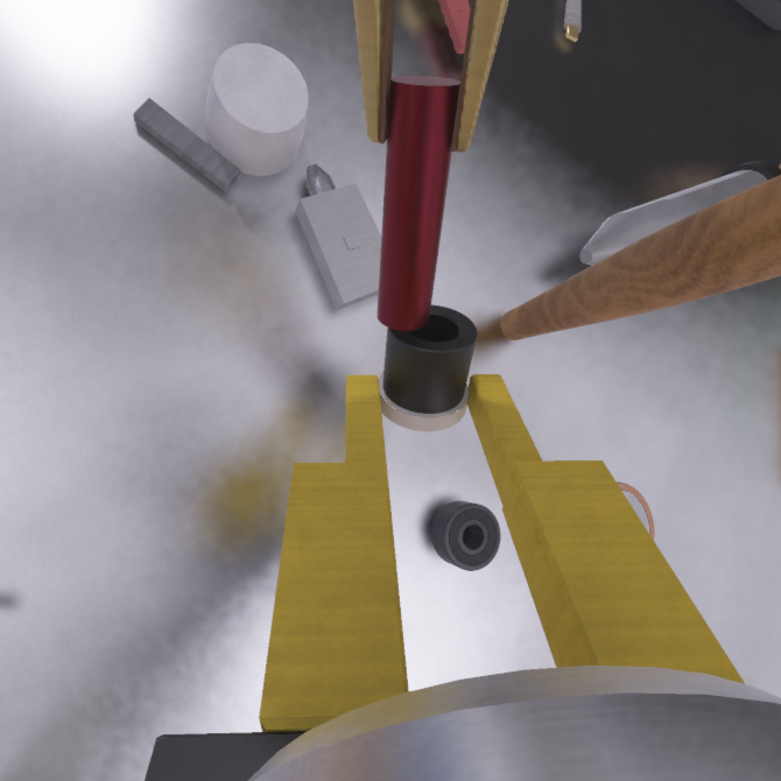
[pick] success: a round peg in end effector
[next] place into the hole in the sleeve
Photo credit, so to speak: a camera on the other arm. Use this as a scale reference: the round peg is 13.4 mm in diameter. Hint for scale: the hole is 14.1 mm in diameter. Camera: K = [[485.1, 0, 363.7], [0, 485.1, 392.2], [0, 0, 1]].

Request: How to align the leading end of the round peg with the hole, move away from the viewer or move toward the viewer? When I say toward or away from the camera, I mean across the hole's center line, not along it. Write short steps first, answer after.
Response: Tip at (403, 316), hole at (432, 325)
Gap along the axis ≈ 2.9 mm
Pushed straight in, it lands at (402, 326)
Its miss has a component of 4.1 px toward the viewer
Scale that way ≈ 2.0 px/mm
Offset = 4.1 / 2.0 = 2.0 mm
Answer: away

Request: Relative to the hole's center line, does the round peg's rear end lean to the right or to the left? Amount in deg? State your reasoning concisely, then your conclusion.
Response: Tip at (403, 316)
50 mm back along its center line: (425, 88)
If it were straight, that would be at (427, 89)
The difference has a component of 2.4 px to the left
At about 5.24 px/mm, that's 2.4 / 5.24 = 0.5 mm
Its rear end leans asin(0.5 / 50) = 1° that way, so its tip points to the right
Answer: left, 1 deg
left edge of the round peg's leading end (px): (377, 314)
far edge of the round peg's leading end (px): (405, 304)
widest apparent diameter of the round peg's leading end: 52 px
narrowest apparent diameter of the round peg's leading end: 27 px
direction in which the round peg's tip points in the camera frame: [-0.03, 0.77, 0.63]
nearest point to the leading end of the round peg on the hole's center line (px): (434, 316)
